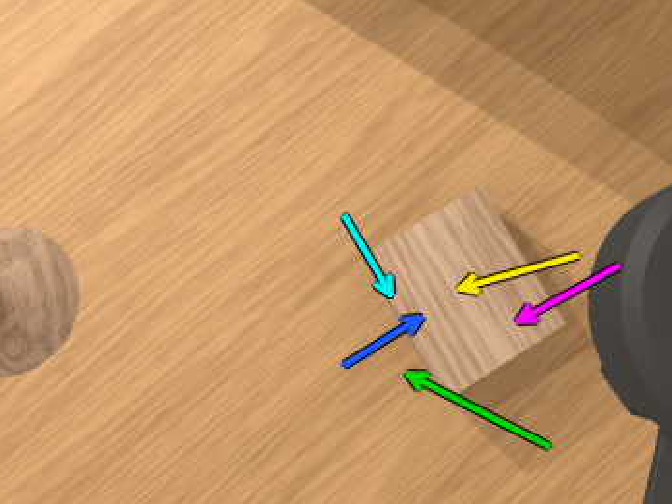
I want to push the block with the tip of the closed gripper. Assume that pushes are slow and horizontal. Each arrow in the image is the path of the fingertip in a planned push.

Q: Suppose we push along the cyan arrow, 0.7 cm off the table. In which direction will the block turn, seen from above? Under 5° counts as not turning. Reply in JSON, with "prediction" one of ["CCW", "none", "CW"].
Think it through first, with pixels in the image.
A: The push goes from [345, 217] to [390, 294].
In the image, it goes mostly down.
The center of mass is at [460, 291].
The push's line passes left of the center of mass.
Pushing down, left of the center of mass, turns it counterclockwise.
Answer: {"prediction": "CCW"}
